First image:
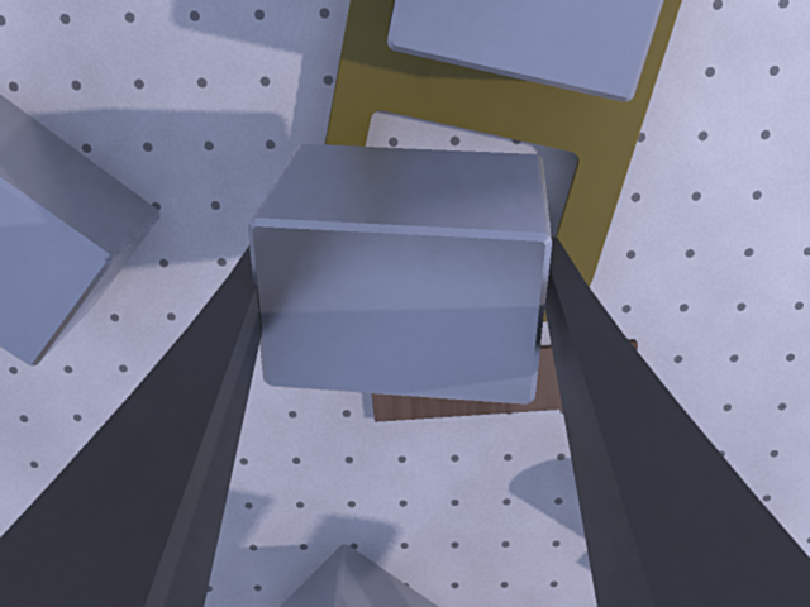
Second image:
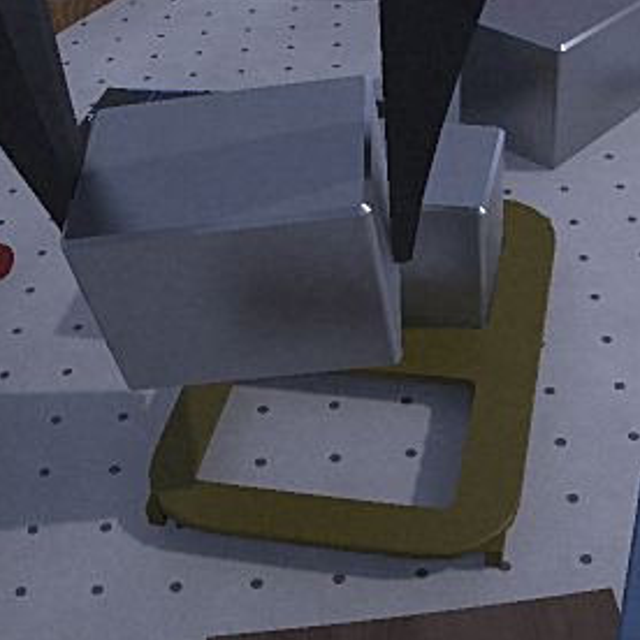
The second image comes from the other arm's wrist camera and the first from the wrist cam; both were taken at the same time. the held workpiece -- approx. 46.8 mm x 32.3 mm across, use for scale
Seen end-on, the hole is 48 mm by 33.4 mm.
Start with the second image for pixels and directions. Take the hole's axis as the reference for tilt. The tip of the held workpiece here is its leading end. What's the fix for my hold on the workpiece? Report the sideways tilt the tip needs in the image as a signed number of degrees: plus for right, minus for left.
-7°
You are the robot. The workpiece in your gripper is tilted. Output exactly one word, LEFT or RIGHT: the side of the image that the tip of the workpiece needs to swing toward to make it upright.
LEFT
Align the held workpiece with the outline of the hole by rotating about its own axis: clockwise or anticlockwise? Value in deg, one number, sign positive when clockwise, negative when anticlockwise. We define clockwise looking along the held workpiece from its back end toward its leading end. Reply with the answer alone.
11
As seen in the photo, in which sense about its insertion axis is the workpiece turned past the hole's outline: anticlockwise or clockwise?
anticlockwise
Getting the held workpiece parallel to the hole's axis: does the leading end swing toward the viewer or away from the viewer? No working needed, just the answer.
toward
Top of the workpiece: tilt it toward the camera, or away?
Away
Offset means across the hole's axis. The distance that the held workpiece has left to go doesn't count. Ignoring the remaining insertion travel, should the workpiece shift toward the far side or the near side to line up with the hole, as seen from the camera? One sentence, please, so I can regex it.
It should shift toward the near side.
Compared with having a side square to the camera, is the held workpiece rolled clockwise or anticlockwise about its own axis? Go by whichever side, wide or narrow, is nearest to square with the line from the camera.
clockwise
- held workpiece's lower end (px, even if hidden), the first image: (417, 224)
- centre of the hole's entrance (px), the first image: (460, 202)
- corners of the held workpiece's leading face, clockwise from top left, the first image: (301, 146), (537, 157), (524, 297), (309, 284)
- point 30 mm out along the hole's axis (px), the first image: (469, 242)
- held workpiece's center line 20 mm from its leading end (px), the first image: (406, 272)
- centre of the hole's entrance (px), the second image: (337, 428)
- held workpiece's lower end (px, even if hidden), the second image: (266, 307)
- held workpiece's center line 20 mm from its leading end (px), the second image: (240, 225)
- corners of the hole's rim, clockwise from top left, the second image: (240, 355), (477, 379), (452, 509), (189, 478)
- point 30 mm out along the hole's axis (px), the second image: (323, 303)
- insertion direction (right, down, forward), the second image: [-0.06, 0.78, 0.62]
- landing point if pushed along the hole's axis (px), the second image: (283, 420)
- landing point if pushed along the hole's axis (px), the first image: (416, 191)
